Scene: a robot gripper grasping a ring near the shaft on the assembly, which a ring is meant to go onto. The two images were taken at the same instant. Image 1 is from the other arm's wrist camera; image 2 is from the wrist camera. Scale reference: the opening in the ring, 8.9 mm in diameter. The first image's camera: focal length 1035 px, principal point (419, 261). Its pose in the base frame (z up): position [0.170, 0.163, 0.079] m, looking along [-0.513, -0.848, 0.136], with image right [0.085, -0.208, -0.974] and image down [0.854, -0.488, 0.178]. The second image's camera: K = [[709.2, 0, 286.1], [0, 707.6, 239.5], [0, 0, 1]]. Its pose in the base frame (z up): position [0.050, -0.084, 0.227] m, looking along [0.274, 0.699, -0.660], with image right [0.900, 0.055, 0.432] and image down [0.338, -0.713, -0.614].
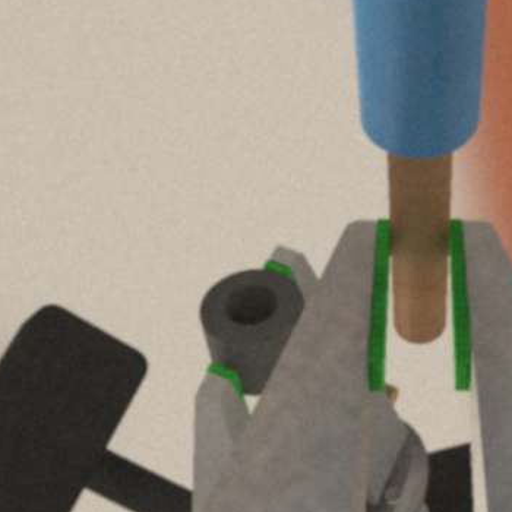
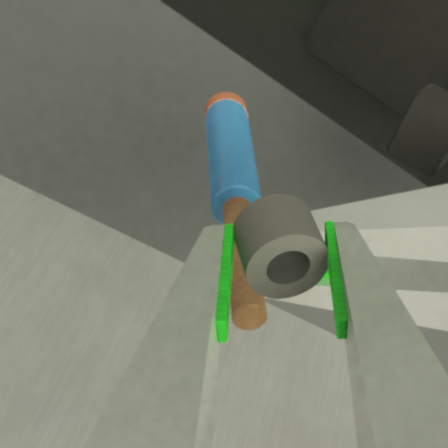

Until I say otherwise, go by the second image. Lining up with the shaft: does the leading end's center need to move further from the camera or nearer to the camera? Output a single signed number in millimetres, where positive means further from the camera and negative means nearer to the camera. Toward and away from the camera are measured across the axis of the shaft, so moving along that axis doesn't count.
27
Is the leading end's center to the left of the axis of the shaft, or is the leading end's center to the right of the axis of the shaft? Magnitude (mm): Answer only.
Right, 8 mm
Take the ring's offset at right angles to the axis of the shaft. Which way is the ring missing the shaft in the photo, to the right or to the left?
It's missing it to the right.
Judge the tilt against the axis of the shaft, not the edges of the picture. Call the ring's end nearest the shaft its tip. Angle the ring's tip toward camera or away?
away
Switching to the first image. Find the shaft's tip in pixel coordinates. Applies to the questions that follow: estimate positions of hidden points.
(419, 323)
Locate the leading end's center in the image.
(251, 304)
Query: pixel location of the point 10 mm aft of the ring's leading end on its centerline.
(259, 344)
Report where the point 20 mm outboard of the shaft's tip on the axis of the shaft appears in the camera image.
(419, 385)
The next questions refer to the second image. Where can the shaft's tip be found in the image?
(249, 318)
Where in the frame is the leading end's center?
(272, 225)
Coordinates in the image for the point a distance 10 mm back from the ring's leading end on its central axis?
(284, 256)
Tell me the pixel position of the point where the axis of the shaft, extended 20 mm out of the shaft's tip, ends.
(257, 383)
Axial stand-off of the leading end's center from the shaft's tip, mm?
1 mm
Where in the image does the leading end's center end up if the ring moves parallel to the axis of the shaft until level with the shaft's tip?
(271, 221)
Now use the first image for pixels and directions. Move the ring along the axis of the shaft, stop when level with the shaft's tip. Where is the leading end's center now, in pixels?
(250, 299)
